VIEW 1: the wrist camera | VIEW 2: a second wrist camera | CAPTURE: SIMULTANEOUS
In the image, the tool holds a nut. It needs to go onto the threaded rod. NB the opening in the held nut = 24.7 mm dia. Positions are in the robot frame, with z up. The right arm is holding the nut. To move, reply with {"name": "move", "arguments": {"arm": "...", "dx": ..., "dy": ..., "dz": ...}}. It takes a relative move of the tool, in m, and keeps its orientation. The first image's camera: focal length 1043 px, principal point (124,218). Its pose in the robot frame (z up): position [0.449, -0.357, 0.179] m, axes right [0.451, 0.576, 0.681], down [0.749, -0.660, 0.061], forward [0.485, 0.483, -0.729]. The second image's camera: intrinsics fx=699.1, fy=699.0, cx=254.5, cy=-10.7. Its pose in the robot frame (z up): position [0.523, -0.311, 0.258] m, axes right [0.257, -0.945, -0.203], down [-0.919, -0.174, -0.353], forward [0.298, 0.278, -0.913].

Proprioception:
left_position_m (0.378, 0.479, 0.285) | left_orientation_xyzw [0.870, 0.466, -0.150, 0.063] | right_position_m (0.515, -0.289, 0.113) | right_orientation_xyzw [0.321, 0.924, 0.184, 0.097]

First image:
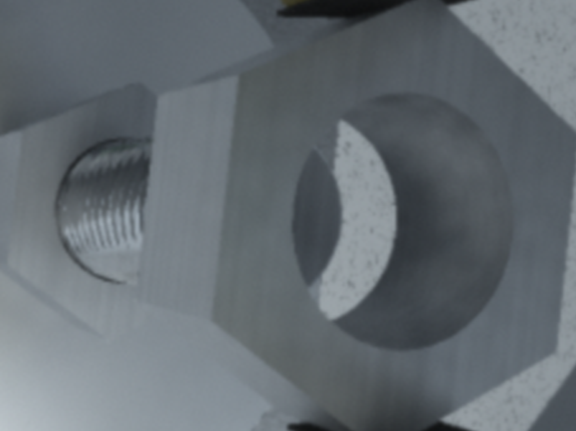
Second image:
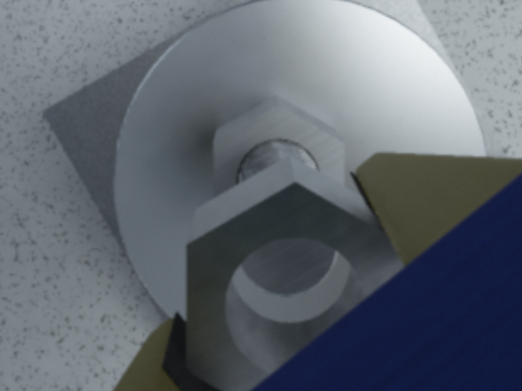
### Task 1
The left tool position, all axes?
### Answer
(0.378, 0.479, 0.285)
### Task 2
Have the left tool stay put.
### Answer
{"name": "move", "arguments": {"arm": "left", "dx": 0.000, "dy": 0.000, "dz": 0.000}}
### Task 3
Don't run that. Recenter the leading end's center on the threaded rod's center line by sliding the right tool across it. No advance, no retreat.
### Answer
{"name": "move", "arguments": {"arm": "right", "dx": 0.000, "dy": 0.000, "dz": 0.000}}
